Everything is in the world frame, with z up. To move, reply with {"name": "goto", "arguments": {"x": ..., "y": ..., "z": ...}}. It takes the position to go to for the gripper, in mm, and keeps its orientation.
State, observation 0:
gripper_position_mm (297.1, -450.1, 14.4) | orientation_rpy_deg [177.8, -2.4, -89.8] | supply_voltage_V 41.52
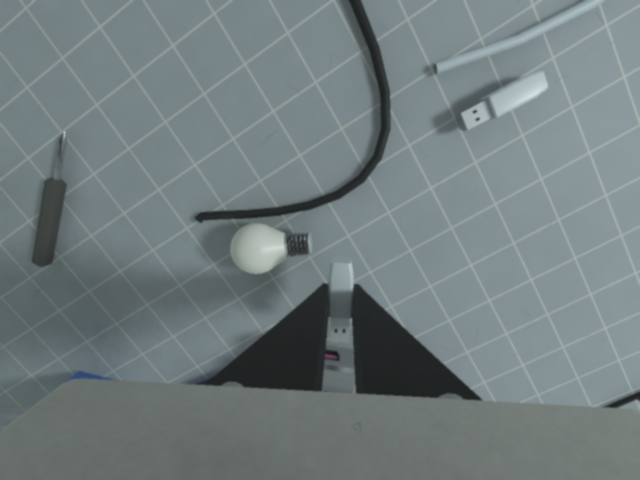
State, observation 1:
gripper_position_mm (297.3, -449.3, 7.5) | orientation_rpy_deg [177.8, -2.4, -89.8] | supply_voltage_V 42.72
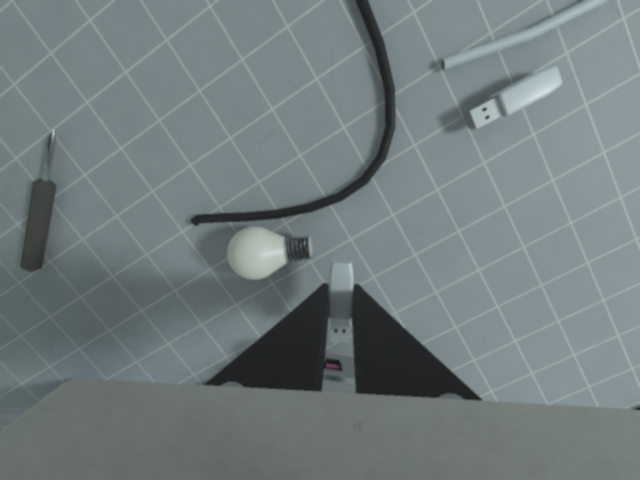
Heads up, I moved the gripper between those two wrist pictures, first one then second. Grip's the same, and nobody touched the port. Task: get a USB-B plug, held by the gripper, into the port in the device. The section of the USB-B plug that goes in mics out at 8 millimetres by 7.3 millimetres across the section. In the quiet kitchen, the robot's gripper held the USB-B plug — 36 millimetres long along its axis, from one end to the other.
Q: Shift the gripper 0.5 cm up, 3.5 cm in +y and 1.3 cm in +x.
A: {"name": "goto", "arguments": {"x": 310.3, "y": -414.3, "z": 12.5}}

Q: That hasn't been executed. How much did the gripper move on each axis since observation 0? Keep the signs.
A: (0.2, 0.8, -6.9)

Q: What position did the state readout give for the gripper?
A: (297.3, -449.3, 7.5)
